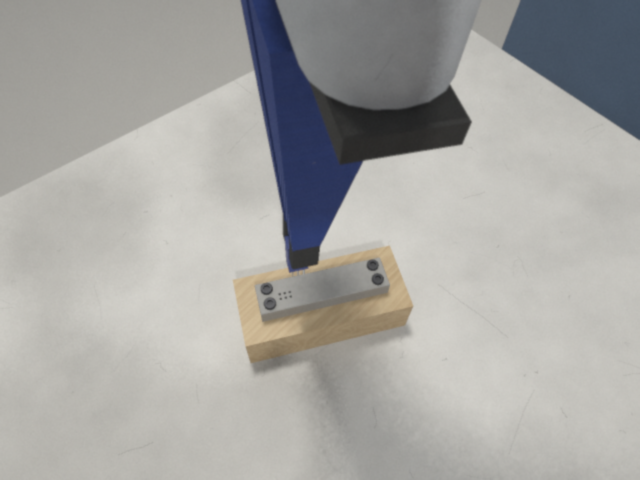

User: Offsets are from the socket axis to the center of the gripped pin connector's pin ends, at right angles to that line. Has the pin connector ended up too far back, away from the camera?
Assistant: No
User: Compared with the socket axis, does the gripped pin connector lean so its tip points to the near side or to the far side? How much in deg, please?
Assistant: Can't tell exactly from this view: somewhere between 19 deg to the near side and 25 deg to the far side. I'd look again from closer, or from another side.
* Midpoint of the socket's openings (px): (285, 295)
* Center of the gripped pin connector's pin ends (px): (297, 272)
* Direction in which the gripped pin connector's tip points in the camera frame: [-0.02, 0.53, 0.85]
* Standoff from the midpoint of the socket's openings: 30.2 mm
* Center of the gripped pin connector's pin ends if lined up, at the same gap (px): (282, 266)
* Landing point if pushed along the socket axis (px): (298, 300)
